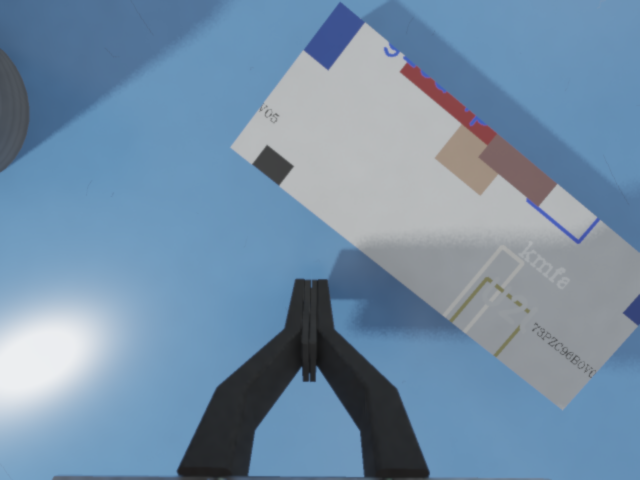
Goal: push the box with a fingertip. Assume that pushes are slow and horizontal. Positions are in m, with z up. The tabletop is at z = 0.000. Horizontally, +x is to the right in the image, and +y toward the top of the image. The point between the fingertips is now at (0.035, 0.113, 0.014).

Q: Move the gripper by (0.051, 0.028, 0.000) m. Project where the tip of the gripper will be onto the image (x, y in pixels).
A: (434, 232)

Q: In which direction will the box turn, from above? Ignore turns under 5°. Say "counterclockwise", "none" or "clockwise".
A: none

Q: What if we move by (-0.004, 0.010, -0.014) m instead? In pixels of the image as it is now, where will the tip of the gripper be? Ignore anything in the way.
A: (303, 268)

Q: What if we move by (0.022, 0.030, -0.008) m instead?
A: (362, 225)
